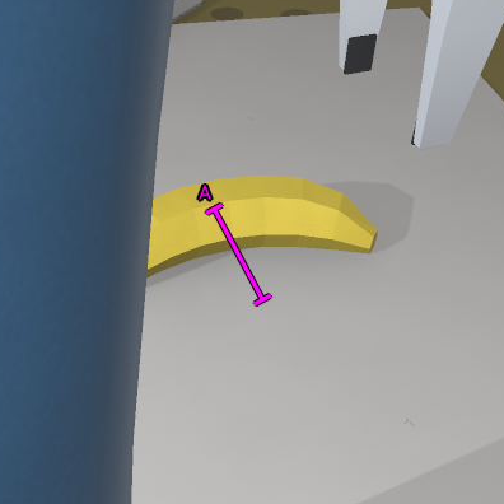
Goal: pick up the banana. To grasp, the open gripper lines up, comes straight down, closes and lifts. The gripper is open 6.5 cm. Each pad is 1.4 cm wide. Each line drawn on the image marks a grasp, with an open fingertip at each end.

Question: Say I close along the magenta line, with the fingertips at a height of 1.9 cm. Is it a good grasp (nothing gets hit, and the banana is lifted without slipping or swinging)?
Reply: No
